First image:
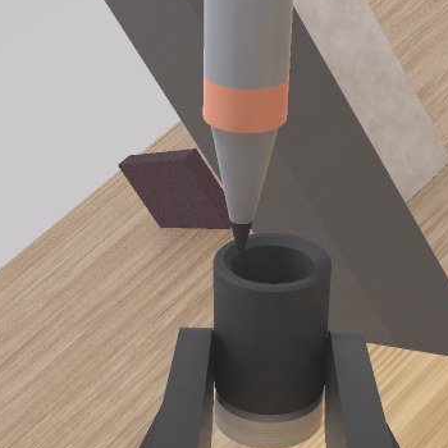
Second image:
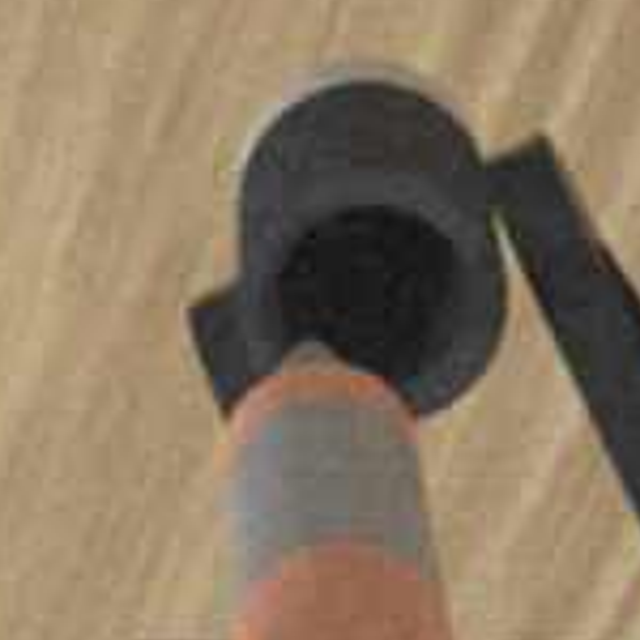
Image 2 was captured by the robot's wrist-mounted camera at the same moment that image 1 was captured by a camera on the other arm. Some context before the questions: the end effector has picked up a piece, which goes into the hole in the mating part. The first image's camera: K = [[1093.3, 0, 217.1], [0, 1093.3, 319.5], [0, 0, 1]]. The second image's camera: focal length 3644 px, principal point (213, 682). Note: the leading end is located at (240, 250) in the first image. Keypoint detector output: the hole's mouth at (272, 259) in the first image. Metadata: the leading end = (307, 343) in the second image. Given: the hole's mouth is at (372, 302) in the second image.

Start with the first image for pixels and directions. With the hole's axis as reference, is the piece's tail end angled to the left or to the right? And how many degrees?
Right, 1°
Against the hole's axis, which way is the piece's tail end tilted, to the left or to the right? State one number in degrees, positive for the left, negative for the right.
-1
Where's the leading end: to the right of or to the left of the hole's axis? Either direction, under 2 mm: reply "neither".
Left
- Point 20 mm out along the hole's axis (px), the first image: (276, 125)
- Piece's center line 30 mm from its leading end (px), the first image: (247, 41)
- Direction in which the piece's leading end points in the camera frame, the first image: [-0.02, 0.84, 0.54]
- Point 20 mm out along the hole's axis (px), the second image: (383, 412)
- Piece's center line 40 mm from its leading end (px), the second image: (335, 591)
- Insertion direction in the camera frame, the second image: [0.01, -0.40, 0.92]
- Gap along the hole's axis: 0.14 cm
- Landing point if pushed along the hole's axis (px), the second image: (307, 335)
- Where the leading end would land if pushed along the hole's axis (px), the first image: (240, 258)
